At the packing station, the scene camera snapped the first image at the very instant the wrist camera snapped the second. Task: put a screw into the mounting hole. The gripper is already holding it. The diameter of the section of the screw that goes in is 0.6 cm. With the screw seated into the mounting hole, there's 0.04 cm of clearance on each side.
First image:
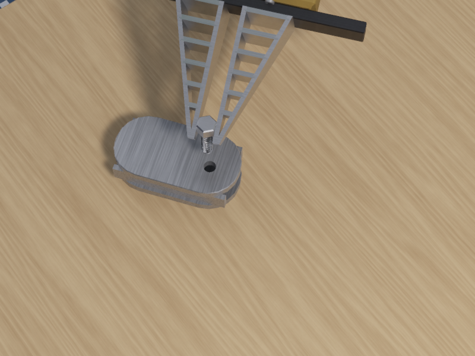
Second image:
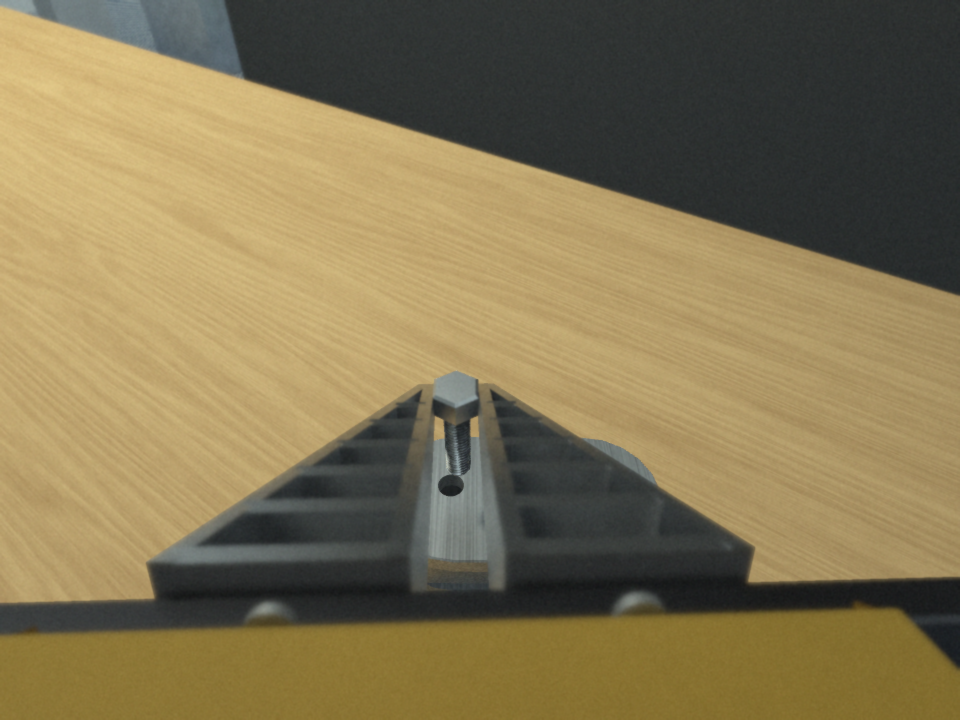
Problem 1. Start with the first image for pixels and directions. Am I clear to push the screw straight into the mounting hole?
No. Move the screw 0.9 mm to the right and 3.9 mm toward the viewer. Then push it straight in.

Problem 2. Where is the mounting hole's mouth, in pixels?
(209, 166)

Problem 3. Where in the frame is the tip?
(207, 149)

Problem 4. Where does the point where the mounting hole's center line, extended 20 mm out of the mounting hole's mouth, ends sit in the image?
(208, 149)

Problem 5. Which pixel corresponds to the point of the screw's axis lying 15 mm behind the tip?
(206, 135)

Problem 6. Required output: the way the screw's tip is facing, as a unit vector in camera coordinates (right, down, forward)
[-0.02, 0.44, 0.90]

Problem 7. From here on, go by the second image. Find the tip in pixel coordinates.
(458, 466)

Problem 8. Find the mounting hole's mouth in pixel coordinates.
(451, 485)

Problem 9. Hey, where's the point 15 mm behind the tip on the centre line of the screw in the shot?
(457, 425)

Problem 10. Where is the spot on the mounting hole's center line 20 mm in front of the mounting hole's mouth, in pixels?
(449, 435)

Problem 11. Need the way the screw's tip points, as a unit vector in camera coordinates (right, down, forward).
[-0.01, 0.73, 0.68]

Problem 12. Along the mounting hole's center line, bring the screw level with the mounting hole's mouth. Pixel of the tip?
(459, 496)

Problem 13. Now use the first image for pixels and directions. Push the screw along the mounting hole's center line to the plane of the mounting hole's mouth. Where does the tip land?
(207, 160)

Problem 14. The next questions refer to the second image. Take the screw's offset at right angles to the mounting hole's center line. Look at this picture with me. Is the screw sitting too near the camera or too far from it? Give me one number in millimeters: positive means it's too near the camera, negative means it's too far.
+3.5 mm

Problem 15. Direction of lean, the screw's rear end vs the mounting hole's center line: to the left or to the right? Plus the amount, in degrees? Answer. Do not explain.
0°
